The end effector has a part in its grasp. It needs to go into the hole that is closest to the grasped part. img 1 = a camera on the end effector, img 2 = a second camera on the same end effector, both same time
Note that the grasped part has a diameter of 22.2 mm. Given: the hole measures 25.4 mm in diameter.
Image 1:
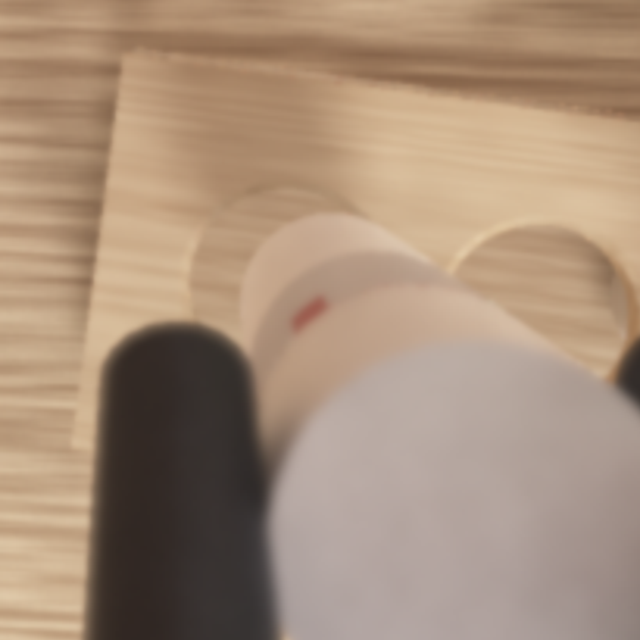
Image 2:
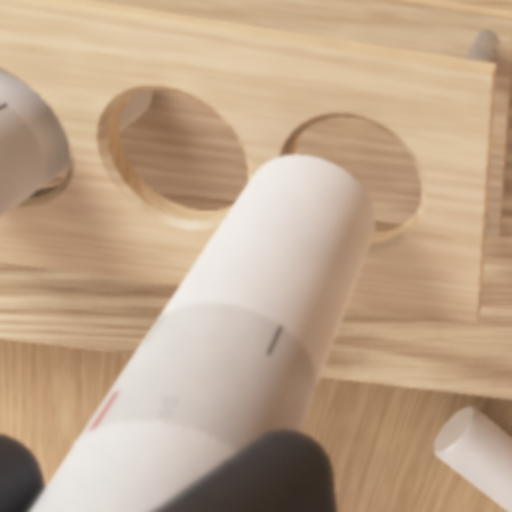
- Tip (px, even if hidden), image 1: [332, 305]
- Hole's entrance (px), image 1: [287, 288]
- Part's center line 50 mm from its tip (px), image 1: [384, 392]
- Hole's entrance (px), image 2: [353, 186]
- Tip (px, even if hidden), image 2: [313, 210]
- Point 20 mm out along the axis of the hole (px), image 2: [323, 232]
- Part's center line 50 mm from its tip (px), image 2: [221, 391]
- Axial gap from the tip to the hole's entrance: 11 mm
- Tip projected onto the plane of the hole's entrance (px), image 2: [329, 186]
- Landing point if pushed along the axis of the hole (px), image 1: [322, 287]
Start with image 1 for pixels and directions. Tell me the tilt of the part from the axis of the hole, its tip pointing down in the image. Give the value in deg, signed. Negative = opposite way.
4
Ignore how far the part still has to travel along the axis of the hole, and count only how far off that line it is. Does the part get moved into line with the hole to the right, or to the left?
left
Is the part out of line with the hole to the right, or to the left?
right
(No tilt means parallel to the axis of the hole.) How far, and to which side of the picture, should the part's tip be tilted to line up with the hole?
2° to the left
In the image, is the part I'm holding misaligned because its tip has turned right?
Yes
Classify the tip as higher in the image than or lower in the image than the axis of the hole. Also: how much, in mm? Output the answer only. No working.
0 mm
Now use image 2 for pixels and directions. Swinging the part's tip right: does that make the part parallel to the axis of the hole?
Yes
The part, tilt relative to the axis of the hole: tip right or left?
Left
